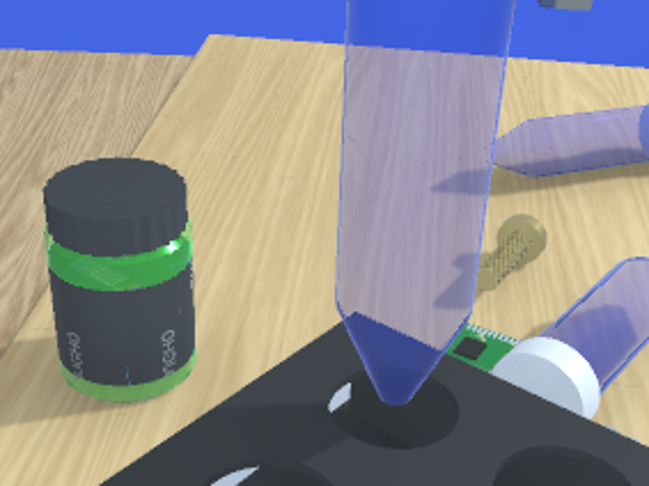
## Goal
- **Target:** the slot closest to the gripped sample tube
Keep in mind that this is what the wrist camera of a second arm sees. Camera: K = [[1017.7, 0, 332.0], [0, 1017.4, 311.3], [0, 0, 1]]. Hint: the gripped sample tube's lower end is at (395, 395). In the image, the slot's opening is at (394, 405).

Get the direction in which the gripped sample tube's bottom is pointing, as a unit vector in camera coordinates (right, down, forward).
[-0.03, 0.81, 0.59]
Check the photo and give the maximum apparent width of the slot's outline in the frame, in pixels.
131 px
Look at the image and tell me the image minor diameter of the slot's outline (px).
81 px
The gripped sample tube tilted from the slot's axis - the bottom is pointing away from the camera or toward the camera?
away
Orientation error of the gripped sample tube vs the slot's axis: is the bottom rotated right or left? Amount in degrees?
right, 1 degree
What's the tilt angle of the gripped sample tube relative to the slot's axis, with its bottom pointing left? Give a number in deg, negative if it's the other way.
-1
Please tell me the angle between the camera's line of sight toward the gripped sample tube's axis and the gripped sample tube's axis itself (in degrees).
50 degrees
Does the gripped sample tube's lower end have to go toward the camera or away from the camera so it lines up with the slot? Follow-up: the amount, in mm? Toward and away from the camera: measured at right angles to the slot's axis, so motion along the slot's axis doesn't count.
0.0 mm
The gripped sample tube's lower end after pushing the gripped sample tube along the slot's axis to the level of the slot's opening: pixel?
(394, 405)
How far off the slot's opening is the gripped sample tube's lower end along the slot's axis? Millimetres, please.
2.8 mm
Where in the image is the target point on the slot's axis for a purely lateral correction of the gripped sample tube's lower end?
(395, 395)
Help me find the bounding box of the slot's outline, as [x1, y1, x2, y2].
[328, 367, 459, 449]
